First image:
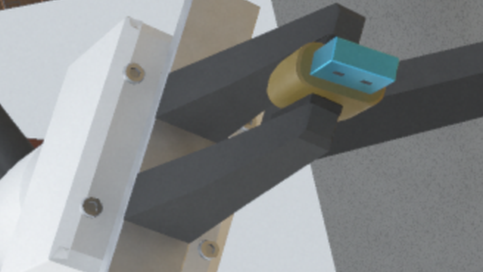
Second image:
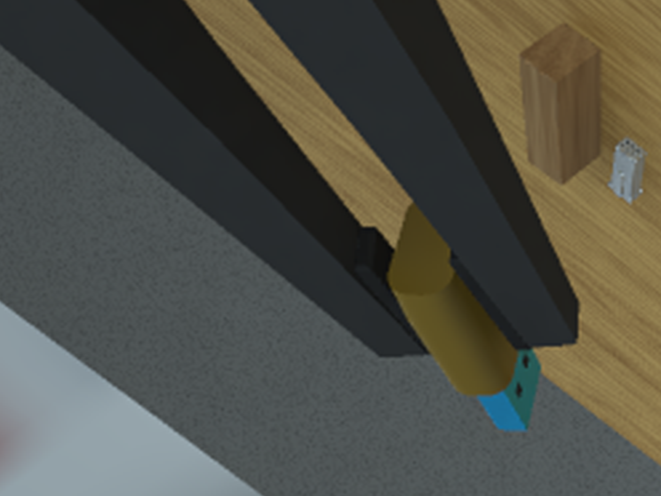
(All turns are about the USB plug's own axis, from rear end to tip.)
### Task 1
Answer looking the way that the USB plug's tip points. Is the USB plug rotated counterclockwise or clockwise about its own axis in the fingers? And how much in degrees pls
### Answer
clockwise, 5.2°
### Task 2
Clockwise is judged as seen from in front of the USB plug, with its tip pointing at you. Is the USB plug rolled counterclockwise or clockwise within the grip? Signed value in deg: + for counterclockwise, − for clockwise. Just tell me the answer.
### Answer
5.2
